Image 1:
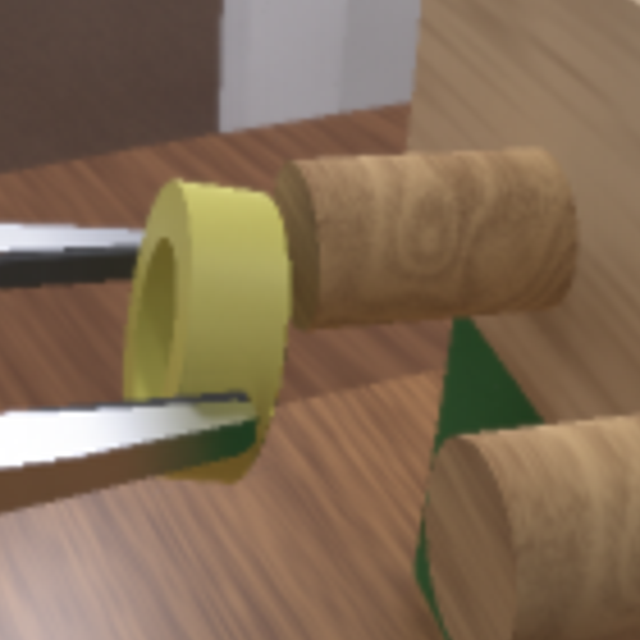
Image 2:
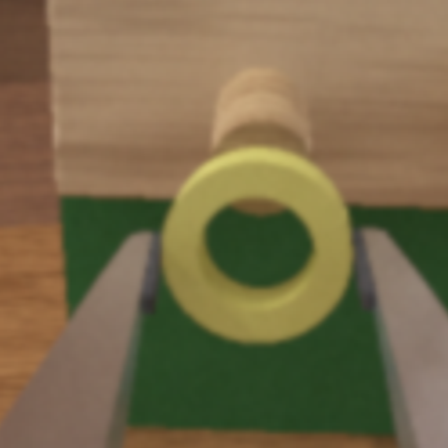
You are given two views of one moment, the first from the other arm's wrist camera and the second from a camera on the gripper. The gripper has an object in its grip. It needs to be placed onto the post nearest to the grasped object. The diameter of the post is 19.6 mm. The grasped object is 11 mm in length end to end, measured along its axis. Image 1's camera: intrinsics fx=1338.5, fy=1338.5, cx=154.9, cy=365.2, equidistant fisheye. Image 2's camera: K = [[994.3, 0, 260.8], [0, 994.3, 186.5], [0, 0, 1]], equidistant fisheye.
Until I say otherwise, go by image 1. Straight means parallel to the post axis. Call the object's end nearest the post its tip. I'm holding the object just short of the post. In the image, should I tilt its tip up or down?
Up
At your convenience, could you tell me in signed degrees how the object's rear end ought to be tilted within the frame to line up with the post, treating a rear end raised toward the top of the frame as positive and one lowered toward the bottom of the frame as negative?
-11.2°
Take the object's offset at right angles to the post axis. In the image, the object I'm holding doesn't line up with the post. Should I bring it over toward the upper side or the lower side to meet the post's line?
upper
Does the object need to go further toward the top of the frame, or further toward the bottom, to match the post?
Further toward the top
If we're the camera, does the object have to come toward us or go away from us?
toward us
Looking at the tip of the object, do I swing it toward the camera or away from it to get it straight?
Toward
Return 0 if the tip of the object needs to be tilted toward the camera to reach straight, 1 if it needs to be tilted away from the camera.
0
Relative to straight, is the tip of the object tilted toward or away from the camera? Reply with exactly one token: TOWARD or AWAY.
AWAY
